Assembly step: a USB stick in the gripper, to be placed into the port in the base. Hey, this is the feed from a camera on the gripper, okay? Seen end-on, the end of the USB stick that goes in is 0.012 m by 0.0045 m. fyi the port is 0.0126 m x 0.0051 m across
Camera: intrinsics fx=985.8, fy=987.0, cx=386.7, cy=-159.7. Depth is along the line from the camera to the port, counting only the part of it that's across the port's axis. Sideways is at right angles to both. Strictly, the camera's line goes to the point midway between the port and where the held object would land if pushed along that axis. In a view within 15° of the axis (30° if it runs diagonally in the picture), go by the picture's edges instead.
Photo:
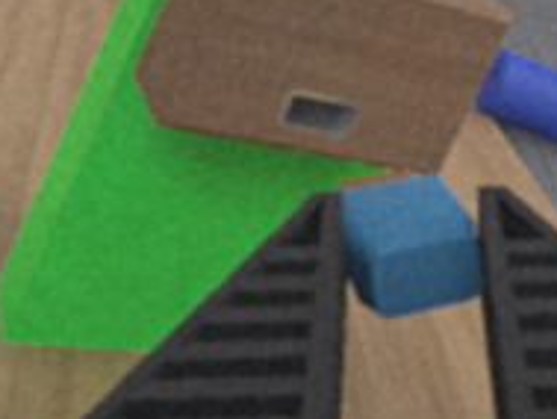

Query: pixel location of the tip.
(374, 187)
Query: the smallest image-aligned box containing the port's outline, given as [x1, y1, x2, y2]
[281, 94, 357, 134]
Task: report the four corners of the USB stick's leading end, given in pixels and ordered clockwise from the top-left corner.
(335, 181), (408, 166), (411, 194), (339, 209)
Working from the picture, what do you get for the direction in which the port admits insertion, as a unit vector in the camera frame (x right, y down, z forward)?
[-0.43, -0.28, 0.86]
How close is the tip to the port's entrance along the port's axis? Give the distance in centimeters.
1.09 cm
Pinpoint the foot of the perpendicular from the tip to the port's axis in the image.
(345, 151)
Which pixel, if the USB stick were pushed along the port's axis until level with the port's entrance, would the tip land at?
(347, 150)
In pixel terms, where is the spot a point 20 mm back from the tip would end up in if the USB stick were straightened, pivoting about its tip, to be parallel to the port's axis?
(432, 269)
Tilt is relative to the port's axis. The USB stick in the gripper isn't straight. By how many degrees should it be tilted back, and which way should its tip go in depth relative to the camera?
21°, tip toward the camera
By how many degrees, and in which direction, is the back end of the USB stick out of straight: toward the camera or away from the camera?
21°, toward the camera
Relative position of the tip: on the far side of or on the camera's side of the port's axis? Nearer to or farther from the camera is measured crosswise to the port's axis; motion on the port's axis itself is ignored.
Far side
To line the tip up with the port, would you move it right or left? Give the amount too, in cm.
0.02 cm left
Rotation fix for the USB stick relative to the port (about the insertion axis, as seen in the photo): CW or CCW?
CW
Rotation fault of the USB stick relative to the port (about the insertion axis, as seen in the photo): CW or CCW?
CCW
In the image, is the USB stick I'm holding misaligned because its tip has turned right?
Yes
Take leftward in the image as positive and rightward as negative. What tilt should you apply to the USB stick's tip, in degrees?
2°
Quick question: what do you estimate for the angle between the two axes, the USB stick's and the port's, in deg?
22
